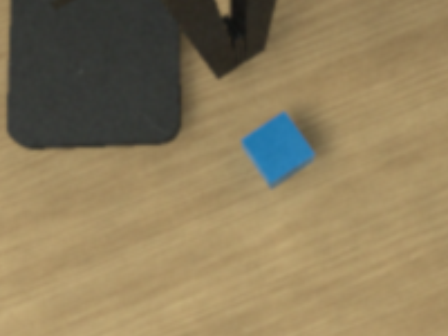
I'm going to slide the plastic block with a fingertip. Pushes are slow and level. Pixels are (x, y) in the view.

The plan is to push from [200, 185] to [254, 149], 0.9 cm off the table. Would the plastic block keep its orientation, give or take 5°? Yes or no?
No
